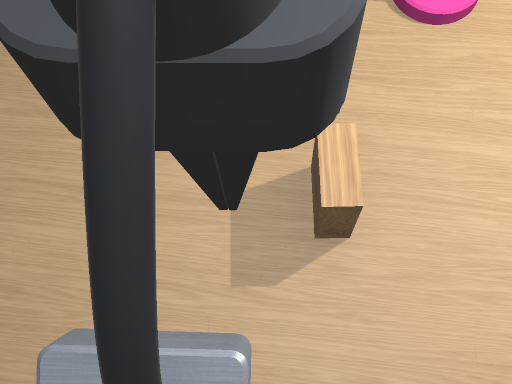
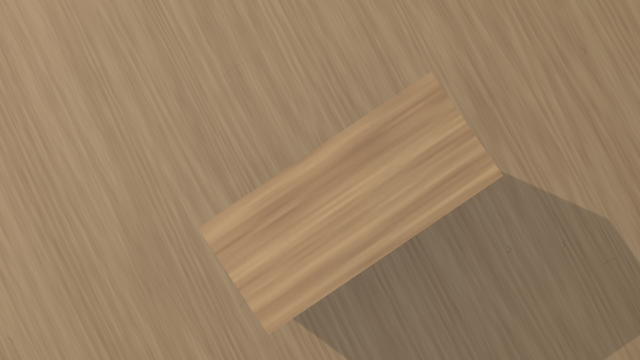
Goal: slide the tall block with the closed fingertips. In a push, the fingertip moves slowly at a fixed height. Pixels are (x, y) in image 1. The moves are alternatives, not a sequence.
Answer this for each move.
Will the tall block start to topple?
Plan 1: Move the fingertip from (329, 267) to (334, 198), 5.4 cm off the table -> No.
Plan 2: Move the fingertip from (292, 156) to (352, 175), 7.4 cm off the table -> Yes.
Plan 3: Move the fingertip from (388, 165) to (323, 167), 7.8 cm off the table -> Yes.
